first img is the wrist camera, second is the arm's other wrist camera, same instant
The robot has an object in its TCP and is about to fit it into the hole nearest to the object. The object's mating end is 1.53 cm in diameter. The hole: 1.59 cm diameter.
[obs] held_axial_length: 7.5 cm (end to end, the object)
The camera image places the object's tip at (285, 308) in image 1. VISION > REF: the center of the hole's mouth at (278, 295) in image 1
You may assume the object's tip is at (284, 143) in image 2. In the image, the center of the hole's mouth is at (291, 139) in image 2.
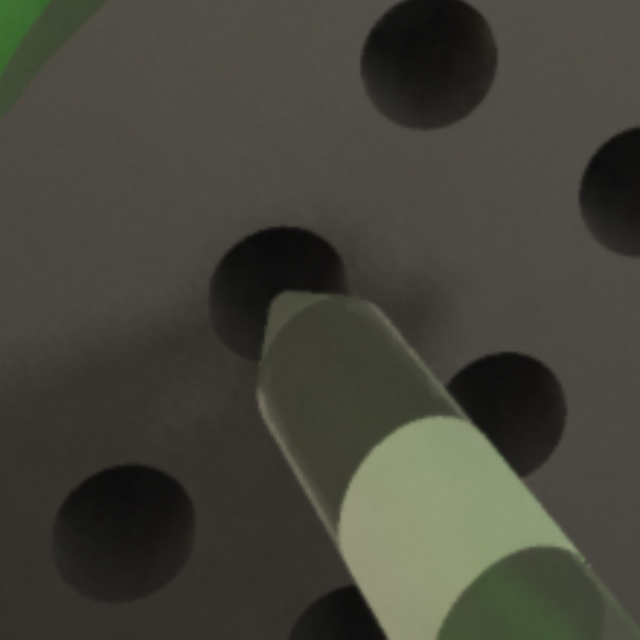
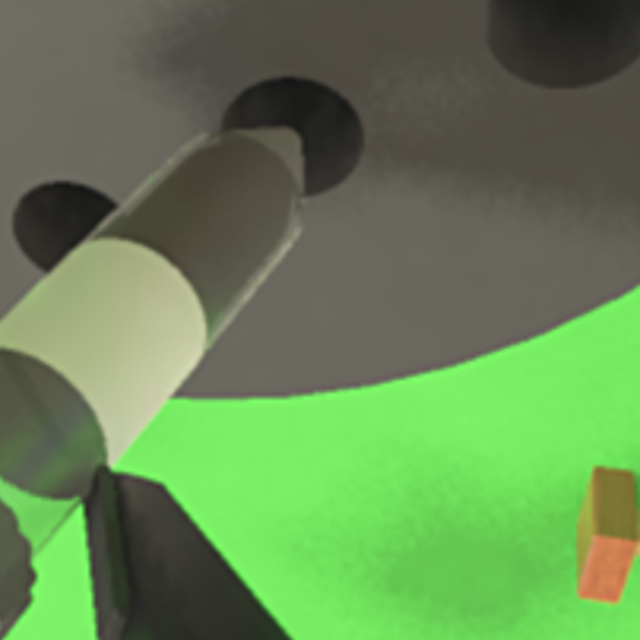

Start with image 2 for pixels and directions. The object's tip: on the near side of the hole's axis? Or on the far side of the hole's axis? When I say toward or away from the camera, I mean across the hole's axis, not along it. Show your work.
Image 2: tip at (284, 143), hole at (291, 139)
Image 1: tip at (285, 308), hole at (278, 295)
Let g be the gap along the axis, d the offset away from image 2's camera, and s the offset to the right in image 2
s ≈ -0.5 mm
In image 2 it looks 0.6 mm out along the axis: 0.55 g + 0.83 d = 0.6
In image 1 it looks 1.5 mm out along the axis: 0.47 g - 0.87 d + 0.15 s = 1.5
Solving: g = 2.1 mm, d = -0.7 mm
Final answer: Near side

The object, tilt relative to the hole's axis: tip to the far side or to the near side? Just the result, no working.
Far side

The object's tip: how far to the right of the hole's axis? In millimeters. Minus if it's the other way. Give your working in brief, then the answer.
Tip at (284, 143), hole at (291, 139)
Gap along the axis ≈ 2.1 mm
Pushed straight in, it lands at (287, 133)
Its miss has a component of 4.8 px left
Scale that way ≈ 9.13 px/mm
Offset = 4.8 / 9.13 = 0.5 mm
Final answer: -0.5

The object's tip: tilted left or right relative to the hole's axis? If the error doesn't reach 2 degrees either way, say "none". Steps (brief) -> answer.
Tip at (284, 143)
50 mm back along its center line: (58, 390)
If it were straight, that would be at (200, 467)
The difference has a component of 156.4 px left
At about 11.84 px/mm, that's 156.4 / 11.84 = 13.2 mm
Its tail end leans asin(13.2 / 50) = 15° that way, so its tip points right
Final answer: Right
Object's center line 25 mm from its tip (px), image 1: (369, 430)
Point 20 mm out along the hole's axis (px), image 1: (288, 399)
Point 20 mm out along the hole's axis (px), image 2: (263, 246)
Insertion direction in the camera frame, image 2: [0.30, -0.65, 0.70]
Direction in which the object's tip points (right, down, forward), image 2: [0.54, -0.52, 0.66]
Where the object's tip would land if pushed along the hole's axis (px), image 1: (284, 298)
